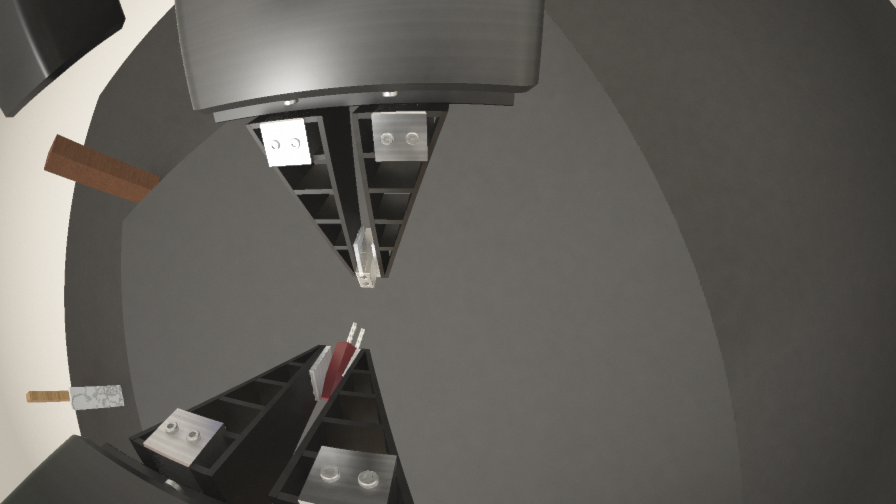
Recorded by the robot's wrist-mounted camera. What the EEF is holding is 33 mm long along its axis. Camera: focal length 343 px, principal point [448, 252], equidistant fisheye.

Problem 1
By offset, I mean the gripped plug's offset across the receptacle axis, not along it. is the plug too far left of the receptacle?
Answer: no

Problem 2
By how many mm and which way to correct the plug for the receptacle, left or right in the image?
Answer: 1.2 mm left

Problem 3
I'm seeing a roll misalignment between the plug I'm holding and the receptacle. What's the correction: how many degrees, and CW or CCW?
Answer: 27.7° CW

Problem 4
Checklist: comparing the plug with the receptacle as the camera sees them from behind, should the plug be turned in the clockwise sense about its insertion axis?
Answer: Yes

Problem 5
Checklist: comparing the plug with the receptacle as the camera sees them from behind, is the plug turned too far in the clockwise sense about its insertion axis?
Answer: No

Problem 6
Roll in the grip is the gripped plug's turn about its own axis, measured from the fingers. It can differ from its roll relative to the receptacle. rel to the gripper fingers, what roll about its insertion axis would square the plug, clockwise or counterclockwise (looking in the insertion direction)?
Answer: clockwise

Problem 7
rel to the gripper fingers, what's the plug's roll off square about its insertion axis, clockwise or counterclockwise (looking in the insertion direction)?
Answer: counterclockwise

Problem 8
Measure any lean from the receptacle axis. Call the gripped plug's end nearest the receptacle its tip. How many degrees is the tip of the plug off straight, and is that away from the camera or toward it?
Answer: 3.7°, toward the camera

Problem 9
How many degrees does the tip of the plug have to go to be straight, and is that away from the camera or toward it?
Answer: 3.7°, away from the camera

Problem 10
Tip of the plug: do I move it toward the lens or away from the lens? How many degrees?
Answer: Away from the lens, 3.7°

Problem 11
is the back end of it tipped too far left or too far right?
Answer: left

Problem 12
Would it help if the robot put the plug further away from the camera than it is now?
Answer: No

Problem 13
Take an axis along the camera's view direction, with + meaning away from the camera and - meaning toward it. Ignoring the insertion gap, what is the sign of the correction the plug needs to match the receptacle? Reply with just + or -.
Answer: -
